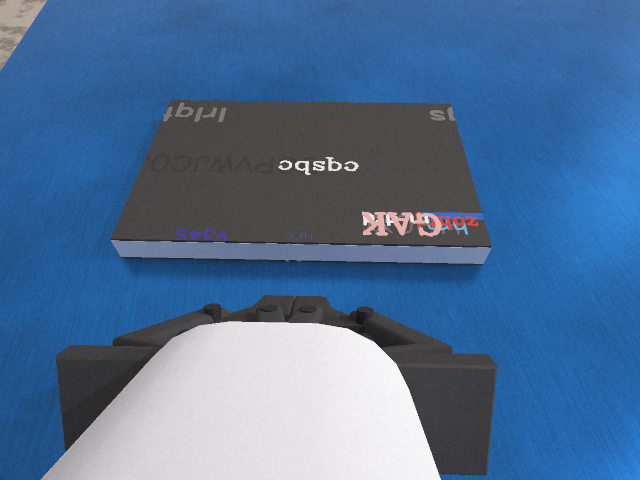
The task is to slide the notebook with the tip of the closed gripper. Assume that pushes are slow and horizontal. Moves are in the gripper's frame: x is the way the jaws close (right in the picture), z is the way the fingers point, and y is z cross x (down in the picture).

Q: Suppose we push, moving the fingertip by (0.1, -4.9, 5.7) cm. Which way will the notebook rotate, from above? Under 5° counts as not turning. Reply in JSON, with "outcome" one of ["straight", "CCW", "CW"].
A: {"outcome": "straight"}

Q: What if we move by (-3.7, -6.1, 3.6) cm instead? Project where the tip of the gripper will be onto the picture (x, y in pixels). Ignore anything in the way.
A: (205, 131)
